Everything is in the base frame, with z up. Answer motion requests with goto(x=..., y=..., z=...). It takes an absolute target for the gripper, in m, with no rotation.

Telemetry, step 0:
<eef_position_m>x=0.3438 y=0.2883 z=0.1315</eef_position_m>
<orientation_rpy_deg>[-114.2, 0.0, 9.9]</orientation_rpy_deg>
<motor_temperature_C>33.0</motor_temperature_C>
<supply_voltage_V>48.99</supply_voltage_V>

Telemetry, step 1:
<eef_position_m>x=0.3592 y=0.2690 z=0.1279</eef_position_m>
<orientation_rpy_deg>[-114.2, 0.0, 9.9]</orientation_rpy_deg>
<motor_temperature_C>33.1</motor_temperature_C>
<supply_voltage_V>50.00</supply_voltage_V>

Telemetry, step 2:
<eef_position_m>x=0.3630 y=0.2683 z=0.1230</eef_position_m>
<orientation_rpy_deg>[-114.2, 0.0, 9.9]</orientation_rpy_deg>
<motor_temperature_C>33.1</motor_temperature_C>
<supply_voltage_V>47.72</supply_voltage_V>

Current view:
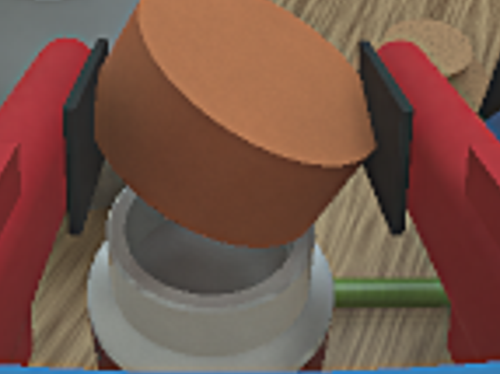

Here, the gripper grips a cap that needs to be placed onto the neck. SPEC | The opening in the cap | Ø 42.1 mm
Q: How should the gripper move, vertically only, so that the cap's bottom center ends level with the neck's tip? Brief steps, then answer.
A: Now at x=0.3630 y=0.2683 z=0.1230
Move by x=0.0000 y=0.0000 z=-0.0217
x: 0.3630 + 0.0000 = 0.3630
y: 0.2683 + 0.0000 = 0.2683
z: 0.1230 - 0.0217 = 0.1013
=> goto(x=0.3630, y=0.2683, z=0.1013)

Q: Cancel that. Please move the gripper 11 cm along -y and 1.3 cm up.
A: goto(x=0.3630, y=0.1583, z=0.1360)

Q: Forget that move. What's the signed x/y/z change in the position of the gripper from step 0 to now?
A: x=0.0192 y=-0.0200 z=-0.0085
